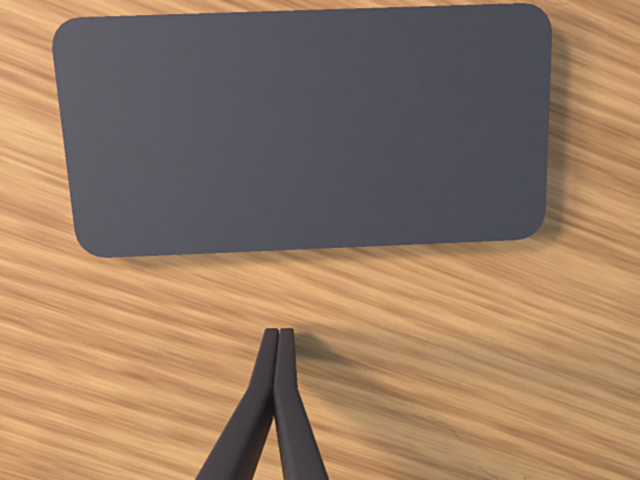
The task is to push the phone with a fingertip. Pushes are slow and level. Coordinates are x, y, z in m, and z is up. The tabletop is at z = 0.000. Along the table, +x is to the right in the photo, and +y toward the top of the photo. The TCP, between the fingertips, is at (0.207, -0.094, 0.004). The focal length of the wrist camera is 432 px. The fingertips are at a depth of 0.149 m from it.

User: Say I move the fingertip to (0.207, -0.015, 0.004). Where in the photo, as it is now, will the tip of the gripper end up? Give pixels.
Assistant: (275, 110)

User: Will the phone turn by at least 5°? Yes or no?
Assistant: Yes
